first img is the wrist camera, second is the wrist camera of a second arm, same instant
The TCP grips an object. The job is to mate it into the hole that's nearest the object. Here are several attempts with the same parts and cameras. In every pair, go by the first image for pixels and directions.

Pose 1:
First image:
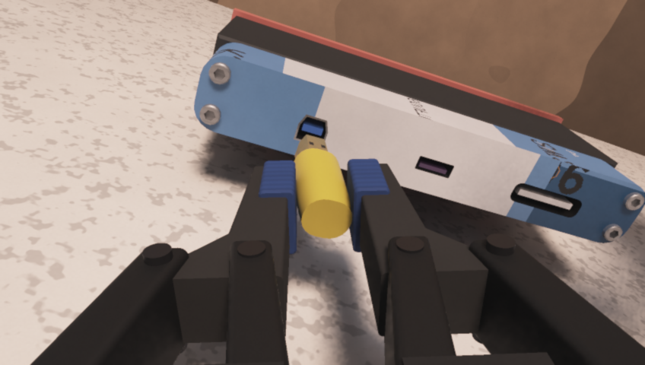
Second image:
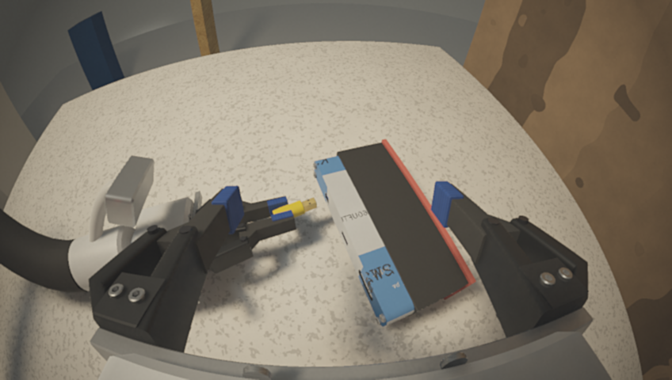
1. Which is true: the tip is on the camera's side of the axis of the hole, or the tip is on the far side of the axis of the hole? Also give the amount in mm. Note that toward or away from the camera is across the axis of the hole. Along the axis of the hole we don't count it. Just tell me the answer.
1.3 mm to the far side

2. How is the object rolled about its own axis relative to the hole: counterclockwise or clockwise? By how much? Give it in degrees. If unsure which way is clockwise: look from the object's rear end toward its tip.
1° clockwise

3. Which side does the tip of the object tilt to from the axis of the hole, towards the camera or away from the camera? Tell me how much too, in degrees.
4° towards

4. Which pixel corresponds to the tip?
(311, 147)

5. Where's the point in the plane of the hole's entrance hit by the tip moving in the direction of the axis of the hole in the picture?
(311, 134)

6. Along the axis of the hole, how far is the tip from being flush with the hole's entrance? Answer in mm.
10.8 mm

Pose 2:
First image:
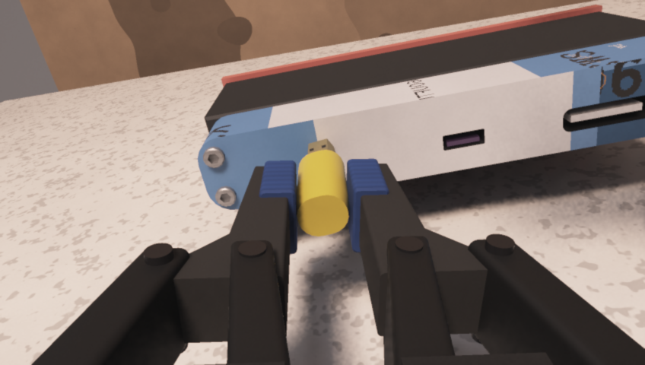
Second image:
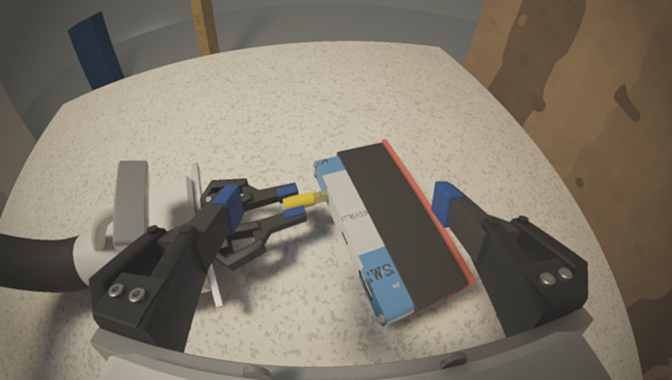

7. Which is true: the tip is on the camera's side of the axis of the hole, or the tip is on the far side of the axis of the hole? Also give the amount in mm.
4.4 mm to the camera's side

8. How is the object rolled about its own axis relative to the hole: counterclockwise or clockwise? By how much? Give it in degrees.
6° counterclockwise

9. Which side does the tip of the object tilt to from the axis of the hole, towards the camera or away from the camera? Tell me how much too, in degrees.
1° towards

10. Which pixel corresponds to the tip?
(321, 151)

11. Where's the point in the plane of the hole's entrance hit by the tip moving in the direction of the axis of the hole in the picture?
(321, 151)

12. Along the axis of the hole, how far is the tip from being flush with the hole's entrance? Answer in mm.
0.2 mm
